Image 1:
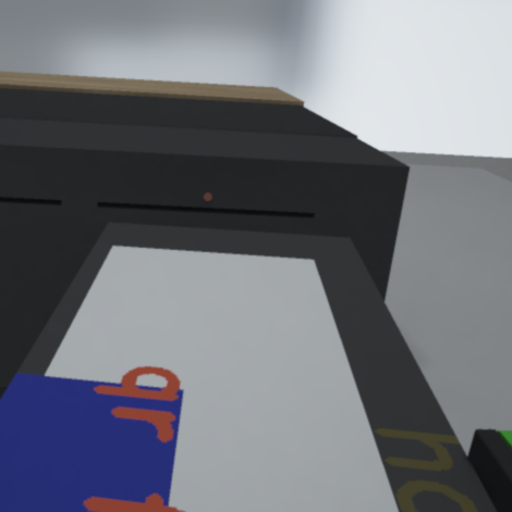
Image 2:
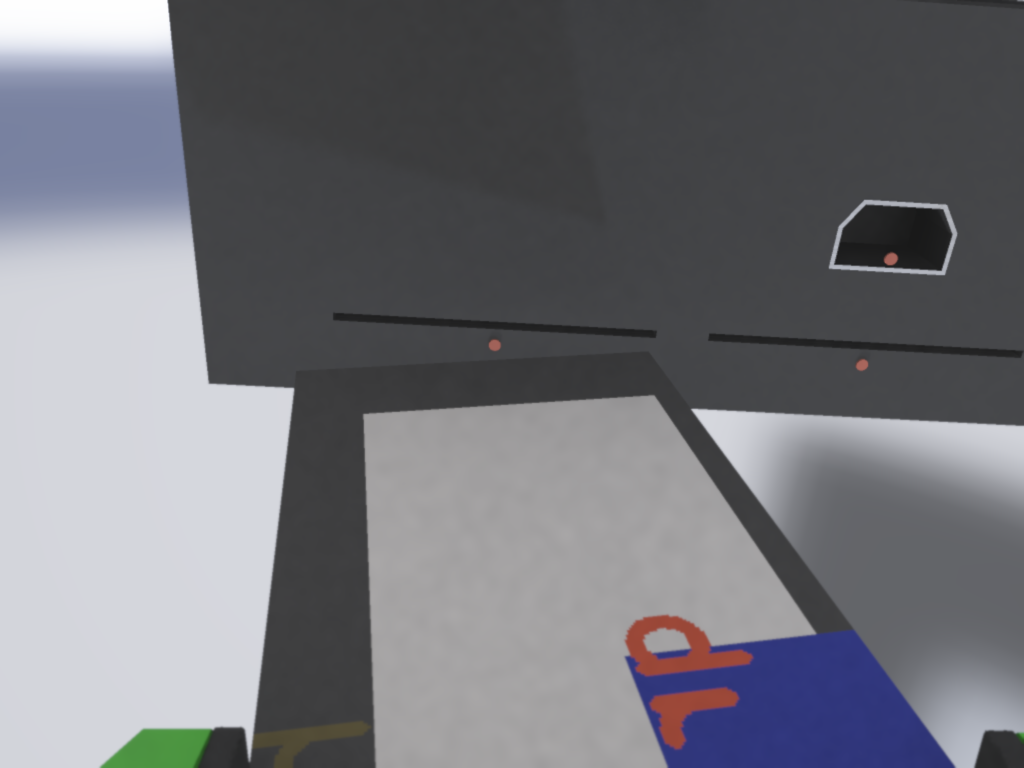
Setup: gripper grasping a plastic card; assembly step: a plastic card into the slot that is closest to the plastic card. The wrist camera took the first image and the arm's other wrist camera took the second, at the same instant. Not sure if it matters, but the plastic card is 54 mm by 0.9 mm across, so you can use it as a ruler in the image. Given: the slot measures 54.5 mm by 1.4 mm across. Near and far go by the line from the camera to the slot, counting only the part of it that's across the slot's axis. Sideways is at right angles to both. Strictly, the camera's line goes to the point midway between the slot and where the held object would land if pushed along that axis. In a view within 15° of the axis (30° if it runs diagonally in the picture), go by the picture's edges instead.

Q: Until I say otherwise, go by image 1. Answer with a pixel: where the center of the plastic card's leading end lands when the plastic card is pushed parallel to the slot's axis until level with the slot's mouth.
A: [216, 210]
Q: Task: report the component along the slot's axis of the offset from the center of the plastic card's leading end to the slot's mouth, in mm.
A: 14.9
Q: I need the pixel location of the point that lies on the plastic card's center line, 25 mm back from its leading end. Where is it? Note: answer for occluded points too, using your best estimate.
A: [224, 276]
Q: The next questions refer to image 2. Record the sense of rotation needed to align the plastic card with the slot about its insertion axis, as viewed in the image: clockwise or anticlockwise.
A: clockwise
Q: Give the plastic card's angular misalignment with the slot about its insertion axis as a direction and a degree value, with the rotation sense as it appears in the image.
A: anticlockwise 2 deg
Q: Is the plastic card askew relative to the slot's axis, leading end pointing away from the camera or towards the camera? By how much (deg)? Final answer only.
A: 0°
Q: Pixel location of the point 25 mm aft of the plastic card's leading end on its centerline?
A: [504, 447]
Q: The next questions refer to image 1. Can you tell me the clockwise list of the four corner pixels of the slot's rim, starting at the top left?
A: [101, 202], [311, 212], [310, 218], [101, 207]
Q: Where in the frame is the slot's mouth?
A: [206, 210]
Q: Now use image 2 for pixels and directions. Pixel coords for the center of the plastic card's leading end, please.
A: [478, 362]
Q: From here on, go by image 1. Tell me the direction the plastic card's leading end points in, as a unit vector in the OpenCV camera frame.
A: [0.14, -0.27, 0.95]
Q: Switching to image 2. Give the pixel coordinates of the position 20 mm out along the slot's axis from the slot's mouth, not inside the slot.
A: [494, 378]
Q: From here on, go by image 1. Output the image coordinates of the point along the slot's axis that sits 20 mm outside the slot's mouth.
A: [217, 239]
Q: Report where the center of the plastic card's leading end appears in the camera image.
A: [226, 231]
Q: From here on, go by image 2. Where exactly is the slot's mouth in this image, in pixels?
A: [495, 325]
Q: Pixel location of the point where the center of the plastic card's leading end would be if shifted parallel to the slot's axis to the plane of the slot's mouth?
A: [480, 324]
